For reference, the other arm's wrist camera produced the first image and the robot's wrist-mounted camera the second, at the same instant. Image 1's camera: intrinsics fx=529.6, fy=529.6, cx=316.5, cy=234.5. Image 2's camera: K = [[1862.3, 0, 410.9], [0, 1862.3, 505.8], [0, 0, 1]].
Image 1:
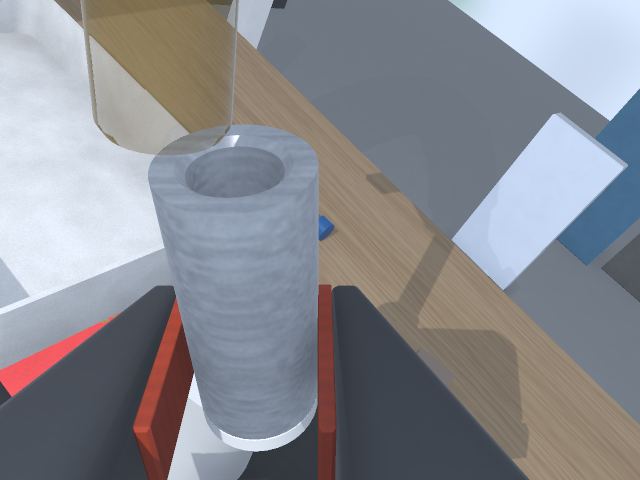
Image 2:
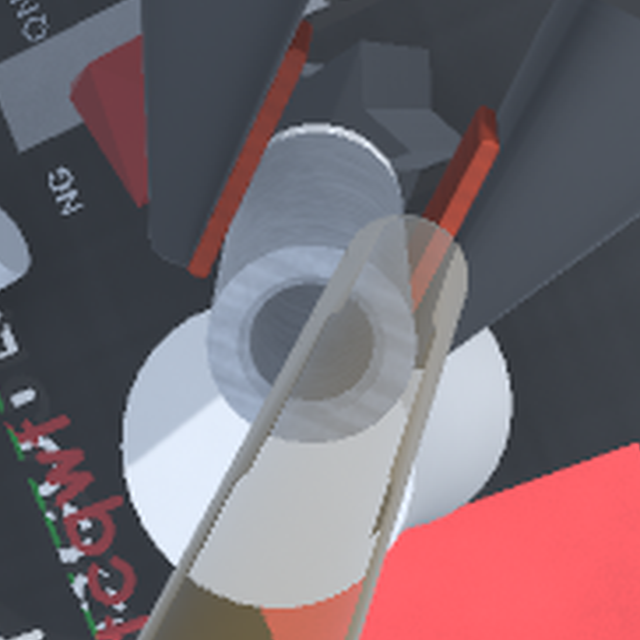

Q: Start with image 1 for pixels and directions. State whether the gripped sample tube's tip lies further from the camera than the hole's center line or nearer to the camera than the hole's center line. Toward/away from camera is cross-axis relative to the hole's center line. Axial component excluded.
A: nearer
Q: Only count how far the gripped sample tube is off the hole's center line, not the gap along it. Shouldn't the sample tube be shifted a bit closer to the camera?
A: No
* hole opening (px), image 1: [234, 163]
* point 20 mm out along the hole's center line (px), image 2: [307, 424]
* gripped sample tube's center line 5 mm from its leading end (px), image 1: [163, 70]
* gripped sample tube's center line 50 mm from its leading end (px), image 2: [310, 502]
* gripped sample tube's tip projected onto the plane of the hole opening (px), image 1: [187, 236]
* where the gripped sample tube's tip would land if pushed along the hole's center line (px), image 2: [401, 233]
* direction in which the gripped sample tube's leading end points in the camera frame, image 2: [0.12, -0.41, 0.90]
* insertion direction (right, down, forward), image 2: [-0.03, -0.42, 0.91]
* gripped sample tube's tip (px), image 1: [165, 127]
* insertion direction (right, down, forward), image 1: [0.00, 0.78, 0.63]
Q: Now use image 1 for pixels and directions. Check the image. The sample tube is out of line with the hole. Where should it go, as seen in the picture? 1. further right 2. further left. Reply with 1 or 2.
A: 1
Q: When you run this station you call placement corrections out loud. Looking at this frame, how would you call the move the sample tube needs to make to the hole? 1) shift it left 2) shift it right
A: 2
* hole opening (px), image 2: [311, 346]
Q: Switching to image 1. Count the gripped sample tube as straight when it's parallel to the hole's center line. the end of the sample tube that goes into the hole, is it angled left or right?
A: left
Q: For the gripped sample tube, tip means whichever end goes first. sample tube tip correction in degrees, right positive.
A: 9
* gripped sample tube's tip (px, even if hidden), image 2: [405, 273]
